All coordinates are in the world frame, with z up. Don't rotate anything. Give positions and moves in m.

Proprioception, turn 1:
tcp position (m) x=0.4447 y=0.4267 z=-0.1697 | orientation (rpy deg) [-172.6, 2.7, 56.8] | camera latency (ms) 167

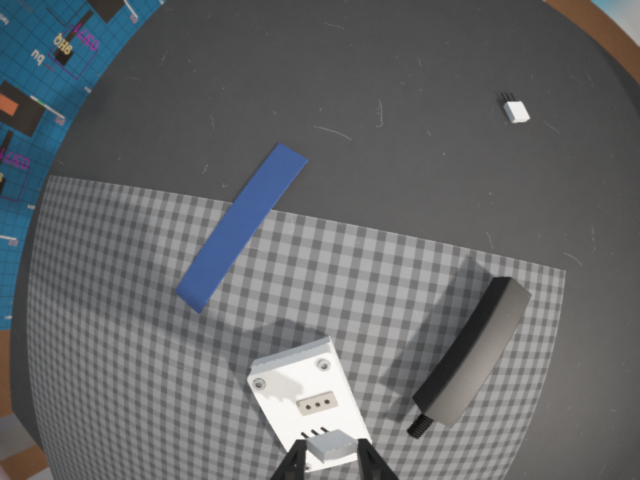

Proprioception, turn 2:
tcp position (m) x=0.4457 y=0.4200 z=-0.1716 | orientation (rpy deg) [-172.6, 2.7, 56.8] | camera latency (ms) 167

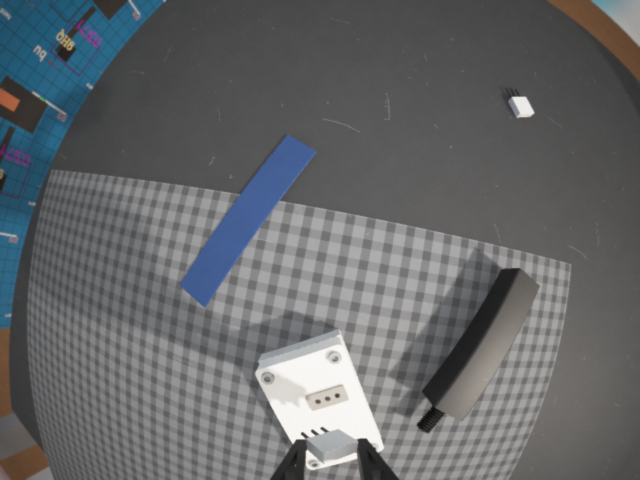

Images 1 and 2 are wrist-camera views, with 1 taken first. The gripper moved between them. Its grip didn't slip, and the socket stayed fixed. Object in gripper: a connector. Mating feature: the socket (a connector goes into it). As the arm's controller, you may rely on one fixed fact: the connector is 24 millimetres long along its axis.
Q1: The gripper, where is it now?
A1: x=0.4457 y=0.4200 z=-0.1716
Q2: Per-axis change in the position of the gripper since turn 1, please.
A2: x=0.0010 y=-0.0067 z=-0.0019
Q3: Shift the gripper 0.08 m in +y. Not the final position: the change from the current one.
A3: x=0.0000 y=0.0800 z=0.0000
